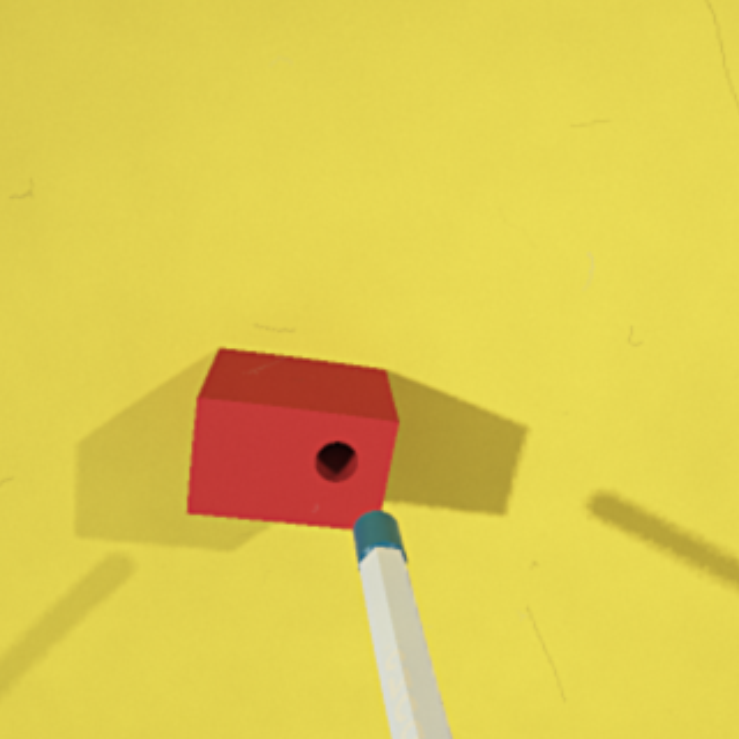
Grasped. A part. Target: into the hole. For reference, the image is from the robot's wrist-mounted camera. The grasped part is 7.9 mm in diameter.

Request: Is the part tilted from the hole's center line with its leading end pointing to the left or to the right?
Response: Left

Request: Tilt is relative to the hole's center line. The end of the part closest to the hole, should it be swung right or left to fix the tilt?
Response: It should be swung right.
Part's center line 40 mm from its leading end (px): [410, 687]
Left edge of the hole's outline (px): [314, 464]
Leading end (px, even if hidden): [375, 527]

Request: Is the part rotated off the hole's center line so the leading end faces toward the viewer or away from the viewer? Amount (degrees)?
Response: Toward, 6°
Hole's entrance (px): [336, 462]

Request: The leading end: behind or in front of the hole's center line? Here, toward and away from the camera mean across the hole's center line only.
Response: Behind
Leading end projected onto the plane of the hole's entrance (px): [366, 466]
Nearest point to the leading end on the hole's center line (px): [340, 523]
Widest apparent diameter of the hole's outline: 44 px
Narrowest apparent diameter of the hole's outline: 40 px

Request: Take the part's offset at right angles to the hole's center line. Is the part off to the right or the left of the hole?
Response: It's off to the right.

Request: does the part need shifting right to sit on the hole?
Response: no
